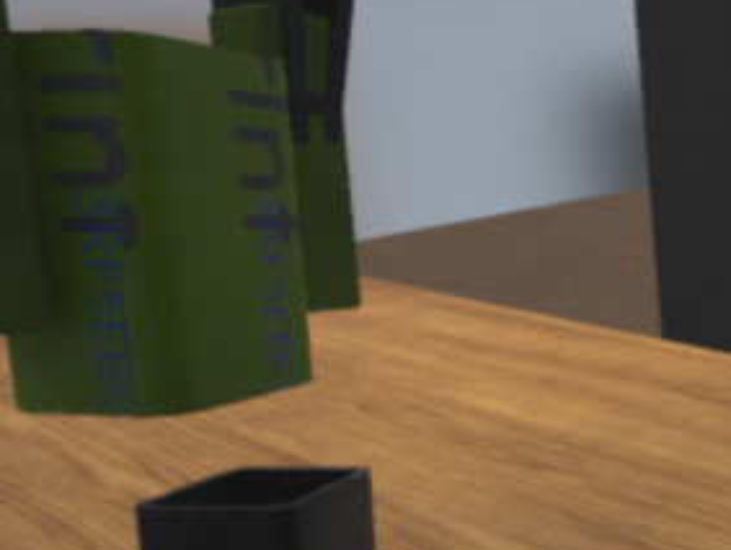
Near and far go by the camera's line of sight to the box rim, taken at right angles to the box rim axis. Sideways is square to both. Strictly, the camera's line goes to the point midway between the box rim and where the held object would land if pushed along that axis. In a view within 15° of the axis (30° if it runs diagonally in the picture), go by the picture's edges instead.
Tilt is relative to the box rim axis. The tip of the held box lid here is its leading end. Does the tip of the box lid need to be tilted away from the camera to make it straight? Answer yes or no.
no

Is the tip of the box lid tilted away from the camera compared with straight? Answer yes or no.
yes

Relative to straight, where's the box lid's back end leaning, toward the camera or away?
It's leaning toward the camera.

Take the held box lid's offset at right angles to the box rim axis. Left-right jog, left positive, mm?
-7 mm

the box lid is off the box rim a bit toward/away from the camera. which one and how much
away, 8 mm

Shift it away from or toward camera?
Toward

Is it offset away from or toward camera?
Away
